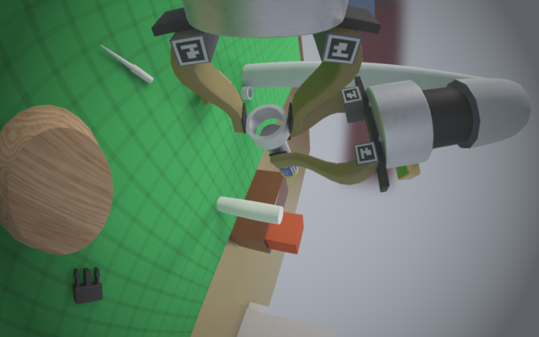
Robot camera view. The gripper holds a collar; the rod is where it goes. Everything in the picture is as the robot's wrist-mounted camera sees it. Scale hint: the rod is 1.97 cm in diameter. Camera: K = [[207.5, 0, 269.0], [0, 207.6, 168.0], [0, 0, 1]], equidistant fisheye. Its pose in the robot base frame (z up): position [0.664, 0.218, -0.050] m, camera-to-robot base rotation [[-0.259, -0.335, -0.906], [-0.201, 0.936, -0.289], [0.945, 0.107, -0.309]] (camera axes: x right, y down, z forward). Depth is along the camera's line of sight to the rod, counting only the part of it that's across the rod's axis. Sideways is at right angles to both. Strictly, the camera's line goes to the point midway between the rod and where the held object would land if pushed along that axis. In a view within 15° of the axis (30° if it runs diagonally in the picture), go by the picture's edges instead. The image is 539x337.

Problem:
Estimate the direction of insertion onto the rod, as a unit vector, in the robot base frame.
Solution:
[-1.00, 0.00, -0.01]
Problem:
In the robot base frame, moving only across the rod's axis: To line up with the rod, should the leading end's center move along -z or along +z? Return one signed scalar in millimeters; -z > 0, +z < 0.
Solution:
-0.5
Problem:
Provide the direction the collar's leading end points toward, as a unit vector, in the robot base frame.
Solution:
[-1.00, 0.00, -0.01]
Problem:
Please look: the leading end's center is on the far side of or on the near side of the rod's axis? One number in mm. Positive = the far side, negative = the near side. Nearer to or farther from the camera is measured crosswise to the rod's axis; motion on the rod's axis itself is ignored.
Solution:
+1.8
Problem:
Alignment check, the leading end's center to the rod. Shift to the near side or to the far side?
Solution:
near side
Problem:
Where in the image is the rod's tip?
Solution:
[271, 133]
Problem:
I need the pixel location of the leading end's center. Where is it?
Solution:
[270, 131]
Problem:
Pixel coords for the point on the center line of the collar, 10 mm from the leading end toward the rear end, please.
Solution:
[267, 125]
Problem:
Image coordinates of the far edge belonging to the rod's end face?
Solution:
[266, 125]
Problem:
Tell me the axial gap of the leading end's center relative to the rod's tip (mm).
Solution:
0.2
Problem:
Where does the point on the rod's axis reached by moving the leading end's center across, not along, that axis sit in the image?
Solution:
[271, 133]
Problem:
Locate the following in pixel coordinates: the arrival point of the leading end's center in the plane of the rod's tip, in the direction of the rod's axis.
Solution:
[271, 131]
